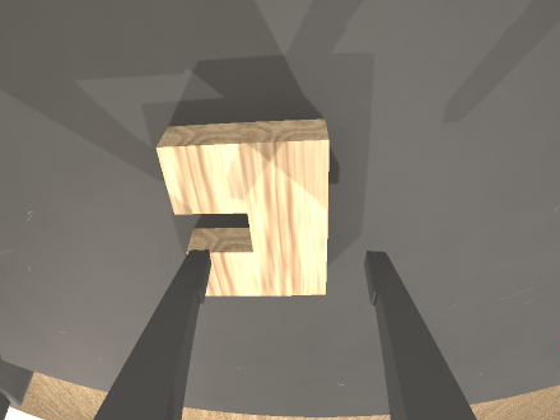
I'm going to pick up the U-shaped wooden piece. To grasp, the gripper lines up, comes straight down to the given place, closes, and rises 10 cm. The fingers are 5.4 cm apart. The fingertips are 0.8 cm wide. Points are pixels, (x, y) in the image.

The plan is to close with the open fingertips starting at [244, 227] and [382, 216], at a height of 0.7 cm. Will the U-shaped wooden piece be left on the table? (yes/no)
no
